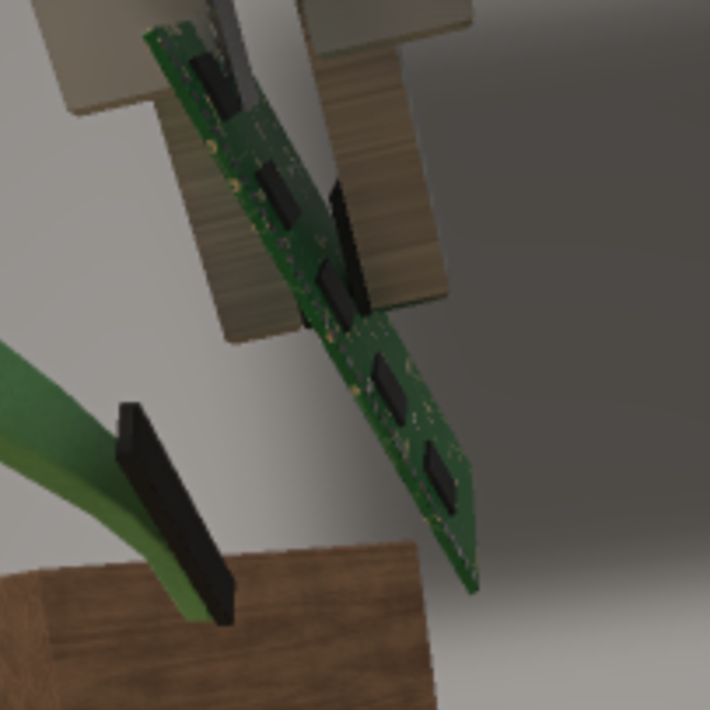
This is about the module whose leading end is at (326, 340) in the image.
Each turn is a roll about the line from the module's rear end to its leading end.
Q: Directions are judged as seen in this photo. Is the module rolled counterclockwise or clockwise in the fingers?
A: Counterclockwise
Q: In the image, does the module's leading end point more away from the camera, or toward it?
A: Toward
